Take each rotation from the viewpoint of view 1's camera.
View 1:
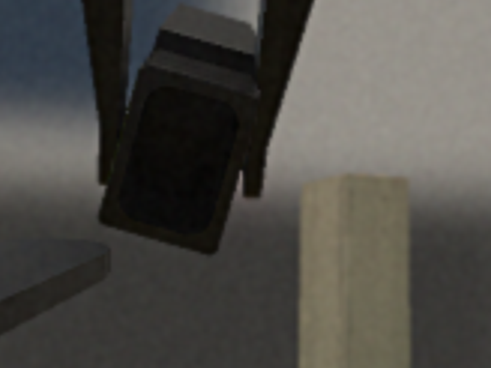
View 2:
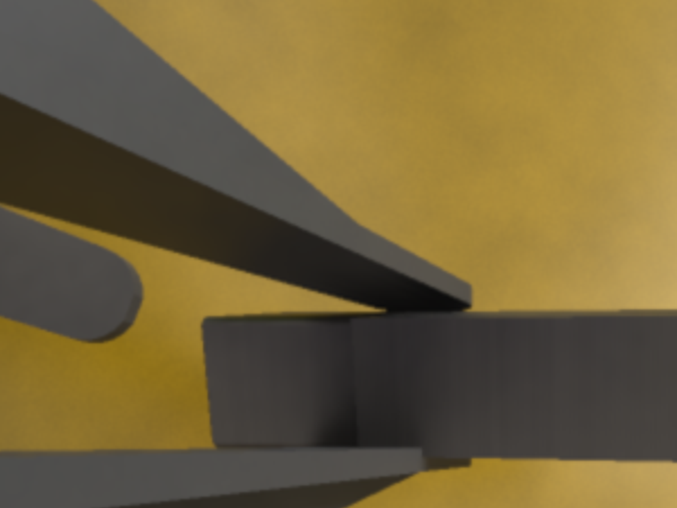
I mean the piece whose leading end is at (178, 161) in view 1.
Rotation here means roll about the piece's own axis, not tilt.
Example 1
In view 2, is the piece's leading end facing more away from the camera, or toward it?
Away
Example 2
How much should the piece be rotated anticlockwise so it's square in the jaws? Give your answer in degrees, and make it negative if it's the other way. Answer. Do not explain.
11
